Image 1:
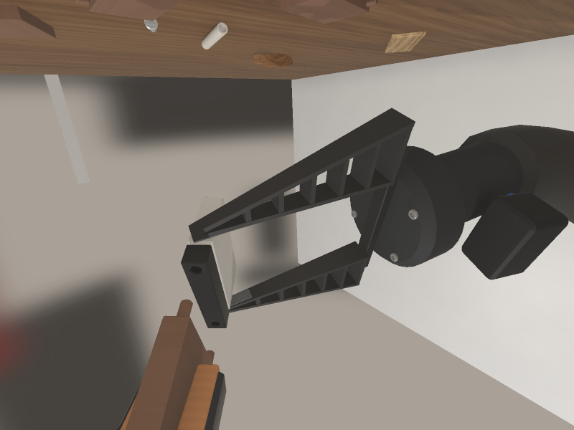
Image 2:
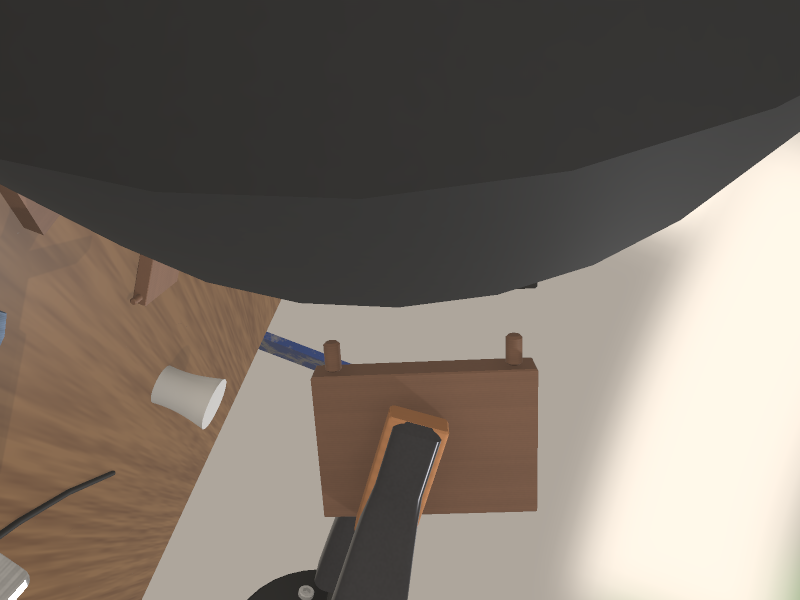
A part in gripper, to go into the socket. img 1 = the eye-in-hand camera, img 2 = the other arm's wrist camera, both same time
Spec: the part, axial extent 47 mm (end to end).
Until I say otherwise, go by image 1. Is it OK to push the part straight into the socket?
Yes. It's lined up and straight, so slide it straight in.
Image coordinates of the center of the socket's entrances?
(207, 300)
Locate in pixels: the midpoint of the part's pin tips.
(200, 329)
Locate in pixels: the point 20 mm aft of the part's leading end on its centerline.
(187, 386)
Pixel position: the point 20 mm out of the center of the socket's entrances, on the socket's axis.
(196, 348)
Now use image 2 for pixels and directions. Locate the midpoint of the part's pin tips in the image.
(422, 338)
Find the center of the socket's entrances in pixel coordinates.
(419, 288)
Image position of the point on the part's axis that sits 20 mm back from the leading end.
(425, 412)
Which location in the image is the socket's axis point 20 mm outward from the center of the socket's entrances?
(423, 365)
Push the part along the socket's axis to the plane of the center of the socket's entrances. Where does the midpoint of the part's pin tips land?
(419, 288)
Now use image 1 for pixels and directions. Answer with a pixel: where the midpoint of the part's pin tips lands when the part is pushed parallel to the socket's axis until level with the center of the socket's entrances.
(207, 300)
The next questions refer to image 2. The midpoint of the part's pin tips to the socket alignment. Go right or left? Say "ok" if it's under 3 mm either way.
ok
